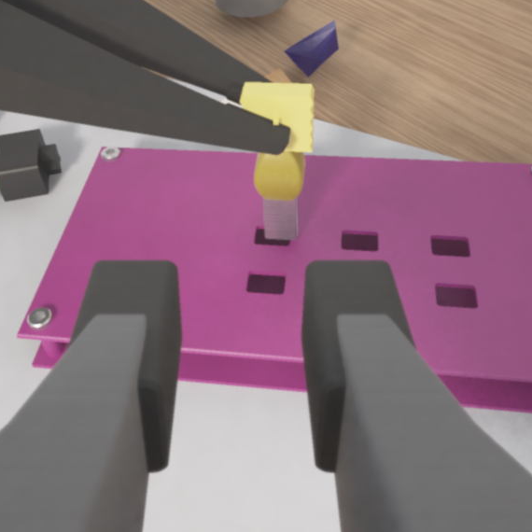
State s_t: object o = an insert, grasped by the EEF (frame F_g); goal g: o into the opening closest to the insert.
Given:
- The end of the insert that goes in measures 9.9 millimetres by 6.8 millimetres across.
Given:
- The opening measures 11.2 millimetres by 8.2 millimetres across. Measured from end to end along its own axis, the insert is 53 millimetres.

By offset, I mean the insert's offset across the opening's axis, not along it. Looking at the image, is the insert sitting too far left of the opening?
No
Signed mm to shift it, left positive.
3 mm
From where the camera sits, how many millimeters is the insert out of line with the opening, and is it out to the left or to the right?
3 mm, to the right
